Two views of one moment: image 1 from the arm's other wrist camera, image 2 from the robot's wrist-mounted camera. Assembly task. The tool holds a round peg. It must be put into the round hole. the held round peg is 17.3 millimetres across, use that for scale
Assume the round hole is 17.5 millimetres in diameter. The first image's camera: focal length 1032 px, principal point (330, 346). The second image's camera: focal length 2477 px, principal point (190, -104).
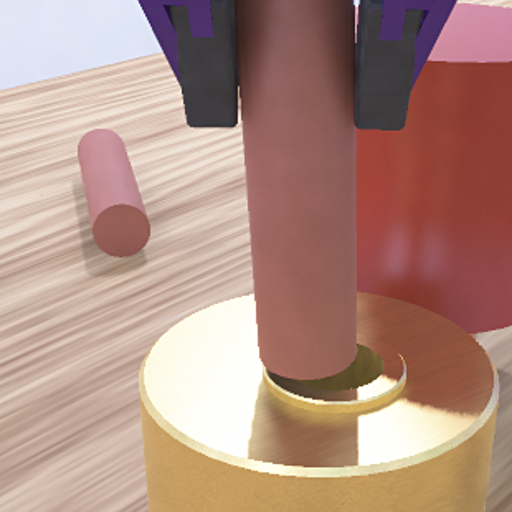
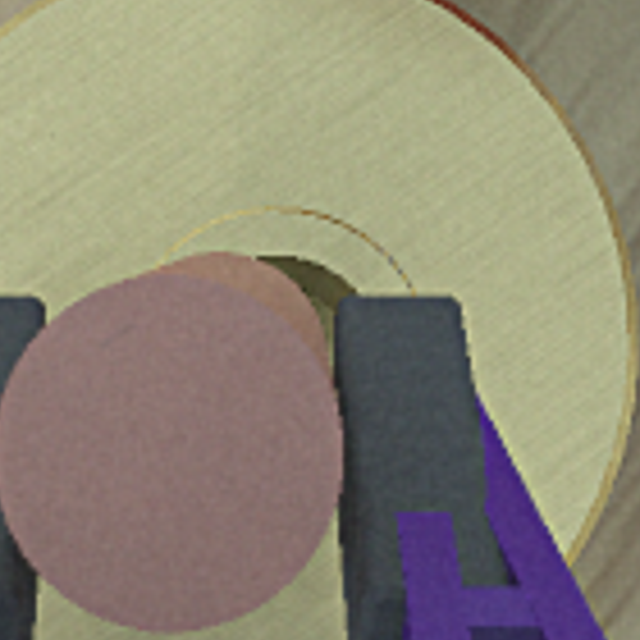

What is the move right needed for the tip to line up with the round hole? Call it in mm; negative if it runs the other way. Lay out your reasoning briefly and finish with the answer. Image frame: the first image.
Tip at (307, 350), round hole at (334, 364)
Gap along the axis ≈ 2.7 mm
Pushed straight in, it lands at (307, 363)
Its miss has a component of 26.8 px left
Scale that way ≈ 5.67 px/mm
Offset = 26.8 / 5.67 = 4.7 mm
So: 4.7

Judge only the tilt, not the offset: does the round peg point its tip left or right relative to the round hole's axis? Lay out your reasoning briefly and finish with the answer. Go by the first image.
Tip at (307, 350)
50 mm back along its center line: (296, 72)
If it were straight, that would be at (311, 63)
The difference has a component of 14.0 px left
At about 6.69 px/mm, that's 14.0 / 6.69 = 2.1 mm
Its tail end leans asin(2.1 / 50) = 2° that way, so its tip points right
So: Right

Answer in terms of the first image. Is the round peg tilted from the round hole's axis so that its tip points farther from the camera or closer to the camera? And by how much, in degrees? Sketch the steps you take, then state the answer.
If it were straight, the round peg would be seen about 60° from end-on
It's seen about 55° from end-on
Its tail end leans 60 - 55 = 5° closer to the camera, so its tip points farther from the camera
So: Farther, 5°
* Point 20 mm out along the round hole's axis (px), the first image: (337, 260)
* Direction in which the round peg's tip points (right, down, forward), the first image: [0.02, 0.82, 0.57]
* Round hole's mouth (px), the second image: (277, 364)
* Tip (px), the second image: (219, 361)
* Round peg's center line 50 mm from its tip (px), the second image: (191, 411)
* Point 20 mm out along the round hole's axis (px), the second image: (286, 356)
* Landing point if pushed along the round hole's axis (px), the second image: (218, 362)

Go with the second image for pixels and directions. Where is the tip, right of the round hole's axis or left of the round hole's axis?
Left

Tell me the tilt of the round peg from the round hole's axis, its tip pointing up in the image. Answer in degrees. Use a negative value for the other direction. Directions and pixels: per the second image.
5

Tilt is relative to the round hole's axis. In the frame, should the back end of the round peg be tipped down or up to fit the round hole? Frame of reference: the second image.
up
